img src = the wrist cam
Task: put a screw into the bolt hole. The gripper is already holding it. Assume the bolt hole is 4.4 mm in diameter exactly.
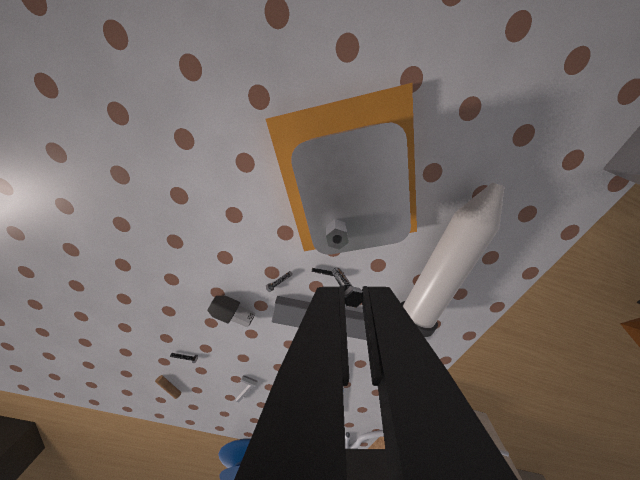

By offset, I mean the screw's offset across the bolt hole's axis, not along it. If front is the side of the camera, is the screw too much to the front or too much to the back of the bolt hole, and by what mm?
Too much to the back, 11 mm.
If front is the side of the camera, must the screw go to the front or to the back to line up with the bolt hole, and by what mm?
To the front, 11 mm.
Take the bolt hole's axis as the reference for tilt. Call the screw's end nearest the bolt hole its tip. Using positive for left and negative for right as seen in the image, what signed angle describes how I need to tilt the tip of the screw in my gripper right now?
-14°
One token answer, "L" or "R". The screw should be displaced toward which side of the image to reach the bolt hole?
R
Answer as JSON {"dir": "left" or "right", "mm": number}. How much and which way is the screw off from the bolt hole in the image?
{"dir": "left", "mm": 1}
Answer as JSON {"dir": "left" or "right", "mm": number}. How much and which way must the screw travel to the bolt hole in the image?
{"dir": "right", "mm": 1}
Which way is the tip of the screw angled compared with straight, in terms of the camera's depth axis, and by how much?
Away from the camera, 11°
